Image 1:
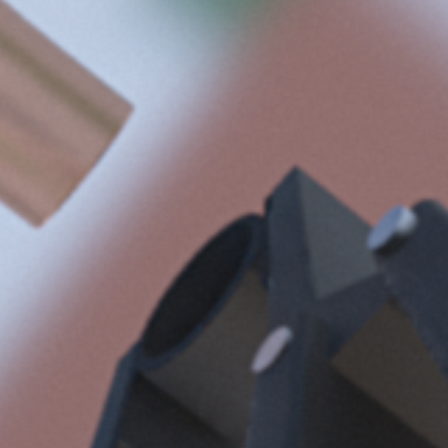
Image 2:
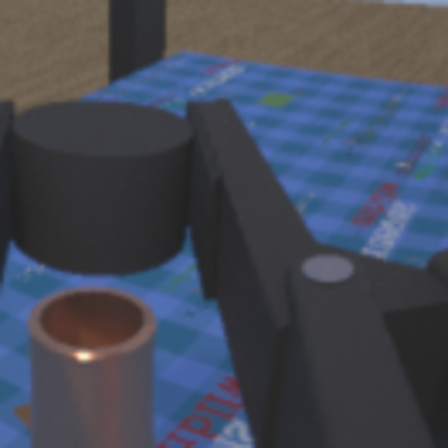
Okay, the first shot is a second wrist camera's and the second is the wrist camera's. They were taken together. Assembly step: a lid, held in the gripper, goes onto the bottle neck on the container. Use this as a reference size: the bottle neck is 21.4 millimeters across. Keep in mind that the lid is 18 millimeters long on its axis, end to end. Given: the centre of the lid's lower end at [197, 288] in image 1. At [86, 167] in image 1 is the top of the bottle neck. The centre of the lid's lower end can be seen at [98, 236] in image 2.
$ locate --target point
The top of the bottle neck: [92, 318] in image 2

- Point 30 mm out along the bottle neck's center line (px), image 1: [256, 299]
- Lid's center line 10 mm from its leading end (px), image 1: [253, 333]
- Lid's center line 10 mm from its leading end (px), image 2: [100, 176]
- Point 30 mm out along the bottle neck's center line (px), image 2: [91, 162]
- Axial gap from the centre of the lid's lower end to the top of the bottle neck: 21 mm
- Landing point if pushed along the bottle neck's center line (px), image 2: [98, 344]
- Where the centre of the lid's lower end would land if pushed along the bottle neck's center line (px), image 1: [72, 192]
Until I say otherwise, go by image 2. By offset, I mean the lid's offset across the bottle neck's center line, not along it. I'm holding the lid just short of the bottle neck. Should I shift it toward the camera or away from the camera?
I should shift it away from the camera.
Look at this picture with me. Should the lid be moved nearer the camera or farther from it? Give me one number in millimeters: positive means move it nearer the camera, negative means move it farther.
-7 mm
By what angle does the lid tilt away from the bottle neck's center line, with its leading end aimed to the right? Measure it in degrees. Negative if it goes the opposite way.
-2
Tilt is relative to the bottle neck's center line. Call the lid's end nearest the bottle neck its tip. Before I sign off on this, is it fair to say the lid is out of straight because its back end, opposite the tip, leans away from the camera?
Yes
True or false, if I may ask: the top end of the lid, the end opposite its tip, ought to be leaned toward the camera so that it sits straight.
True
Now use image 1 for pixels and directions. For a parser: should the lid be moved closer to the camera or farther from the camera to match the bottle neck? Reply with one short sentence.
It should be moved farther from the camera.
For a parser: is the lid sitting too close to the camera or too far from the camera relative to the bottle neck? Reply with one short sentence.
It is too close to the camera.
